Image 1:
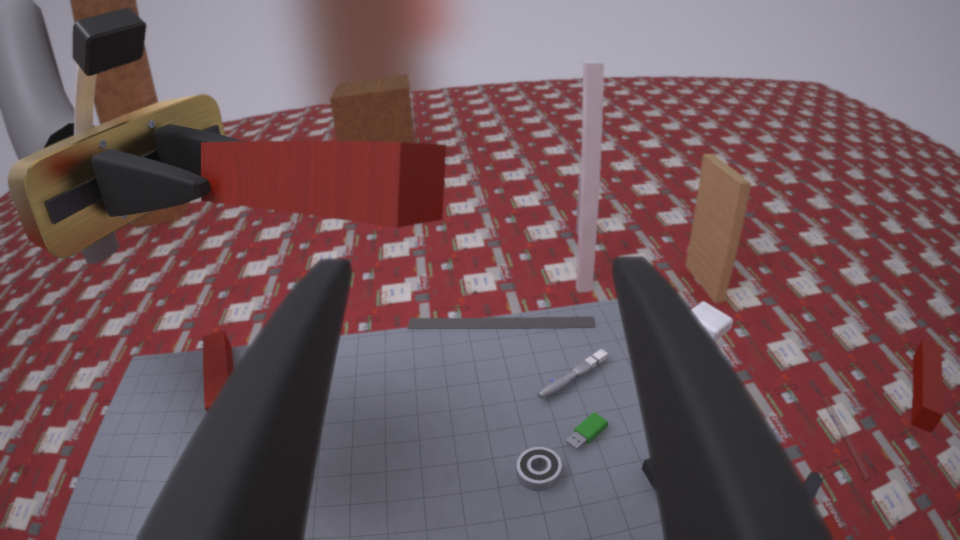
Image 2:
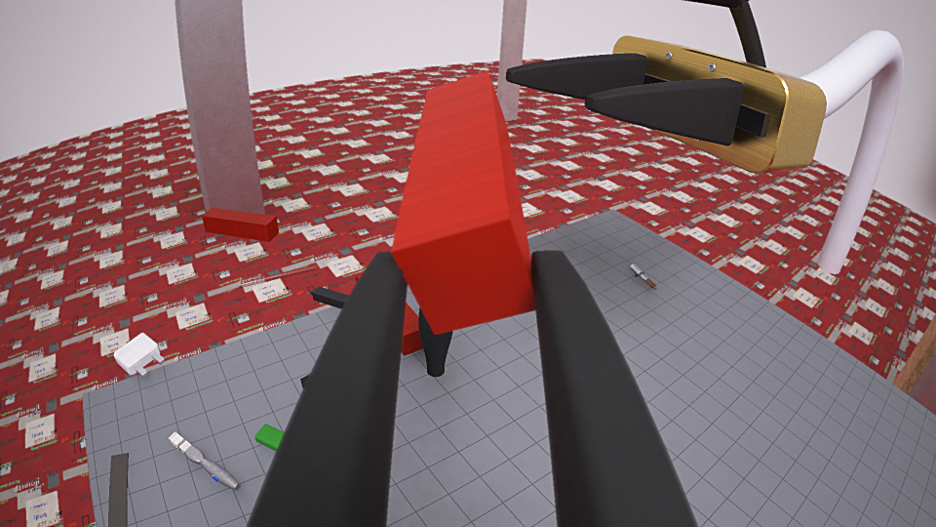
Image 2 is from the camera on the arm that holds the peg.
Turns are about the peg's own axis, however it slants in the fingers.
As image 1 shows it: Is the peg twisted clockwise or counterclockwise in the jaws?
clockwise
